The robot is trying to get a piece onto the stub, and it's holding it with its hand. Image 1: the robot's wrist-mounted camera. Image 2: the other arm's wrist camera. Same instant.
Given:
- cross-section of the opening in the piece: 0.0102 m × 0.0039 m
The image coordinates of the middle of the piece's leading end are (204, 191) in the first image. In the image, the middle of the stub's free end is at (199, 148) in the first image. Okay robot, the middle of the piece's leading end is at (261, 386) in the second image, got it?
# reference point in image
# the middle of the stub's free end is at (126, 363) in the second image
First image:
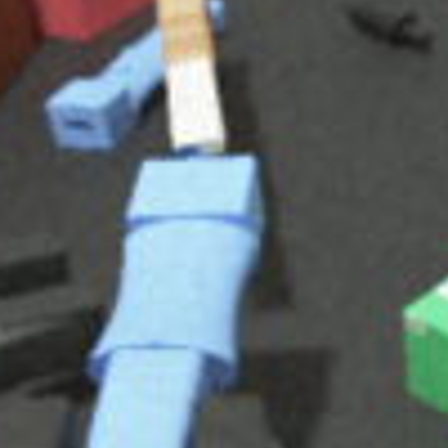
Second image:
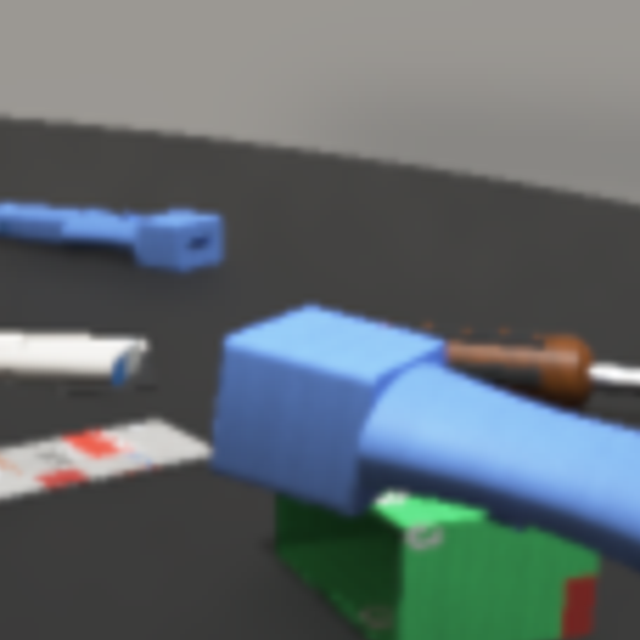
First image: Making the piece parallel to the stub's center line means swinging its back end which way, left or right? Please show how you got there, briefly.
Leading end at (204, 191)
50 mm back along its center line: (155, 398)
If it were straight, that would be at (225, 359)
The difference has a component of 76.5 px left
At about 6.94 px/mm, that's 76.5 / 6.94 = 11.0 mm
Its back end leans asin(11.0 / 50) = 13° that way, so its leading end points right
So: Right
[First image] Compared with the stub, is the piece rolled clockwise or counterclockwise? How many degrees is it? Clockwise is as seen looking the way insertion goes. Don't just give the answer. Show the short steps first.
Across its leading end, its midline runs from (150, 193) to (260, 189)
Matched to the stub, that would run from (150, 195) to (259, 188)
So it's rolled about 2° clockwise
So: 2° clockwise
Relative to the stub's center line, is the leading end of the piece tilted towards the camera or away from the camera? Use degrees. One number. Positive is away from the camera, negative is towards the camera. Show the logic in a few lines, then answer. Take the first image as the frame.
Leading end at (204, 191)
50 mm back along its center line: (155, 398)
If it were straight, that would be at (225, 359)
The difference has a component of 37.0 px away from the camera
At about 5.5 px/mm, that's 37.0 / 5.5 = 6.7 mm
Its back end leans asin(6.7 / 50) = 8° that way, so its leading end points towards the camera
So: -8
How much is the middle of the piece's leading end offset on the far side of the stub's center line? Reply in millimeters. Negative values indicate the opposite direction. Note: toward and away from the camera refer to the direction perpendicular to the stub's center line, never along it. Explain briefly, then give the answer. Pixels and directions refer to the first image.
The first image: leading end at (204, 191), stub at (199, 148)
The second image: leading end at (261, 386), stub at (126, 363)
Let g be the gap along the axis, d the offset away from the first image's camera, and s the offset to the right in the first image
s ≈ -0.1 mm
In the first image it looks 7.5 mm out along the axis: 0.43 g + 0.9 d = 7.5
In the second image it looks 13.6 mm out along the axis: 0.95 g + 0.06 d + 0.29 s = 13.6
Solving: g = 14.2 mm, d = 1.5 mm
So: 1.5
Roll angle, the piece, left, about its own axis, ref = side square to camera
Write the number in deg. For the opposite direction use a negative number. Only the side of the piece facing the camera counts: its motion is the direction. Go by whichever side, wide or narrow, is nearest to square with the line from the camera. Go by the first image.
20
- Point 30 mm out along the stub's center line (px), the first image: (209, 228)
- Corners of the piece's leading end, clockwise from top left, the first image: (142, 161), (255, 156), (264, 221), (157, 224)
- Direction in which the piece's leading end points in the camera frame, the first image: [0.13, -0.76, 0.63]
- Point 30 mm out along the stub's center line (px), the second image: (418, 383)
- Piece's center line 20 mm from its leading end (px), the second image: (446, 438)
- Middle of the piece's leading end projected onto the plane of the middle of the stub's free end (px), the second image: (125, 377)
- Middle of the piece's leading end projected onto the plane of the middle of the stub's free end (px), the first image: (200, 155)
